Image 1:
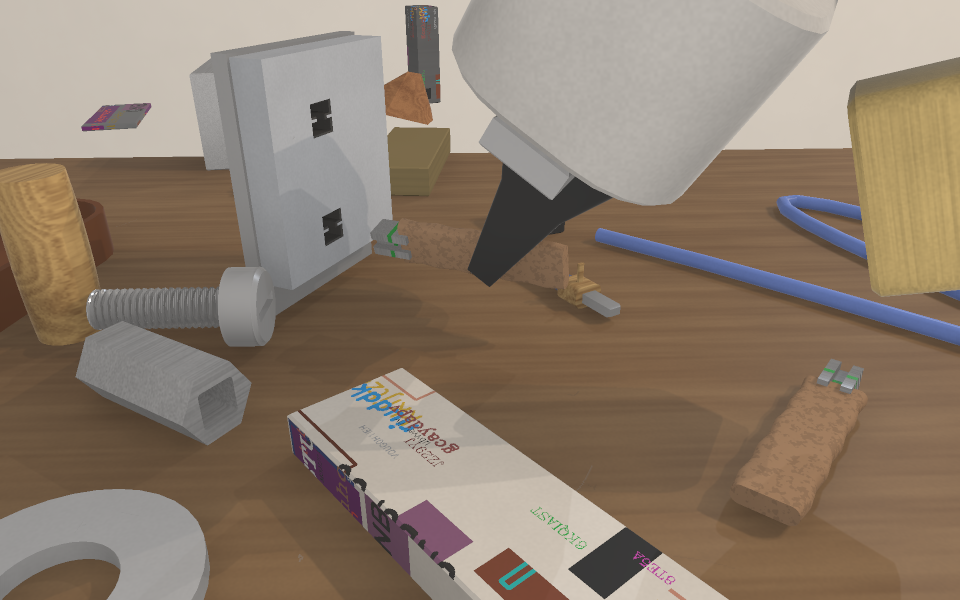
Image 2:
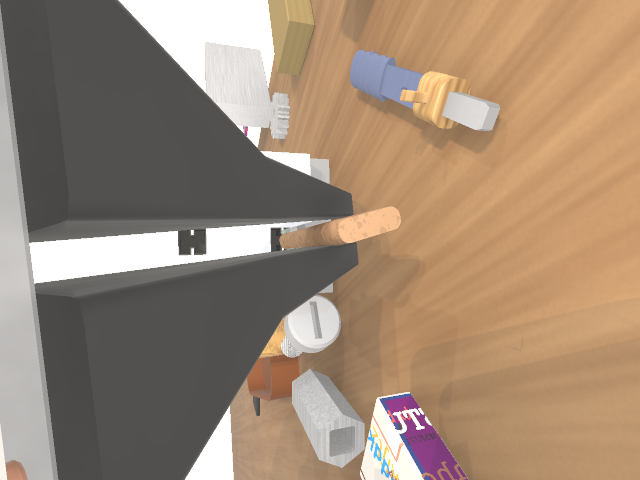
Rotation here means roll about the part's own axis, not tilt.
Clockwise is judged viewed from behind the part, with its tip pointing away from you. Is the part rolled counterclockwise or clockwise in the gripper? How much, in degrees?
9° counterclockwise
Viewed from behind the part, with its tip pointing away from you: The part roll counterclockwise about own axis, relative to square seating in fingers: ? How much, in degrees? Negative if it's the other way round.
9
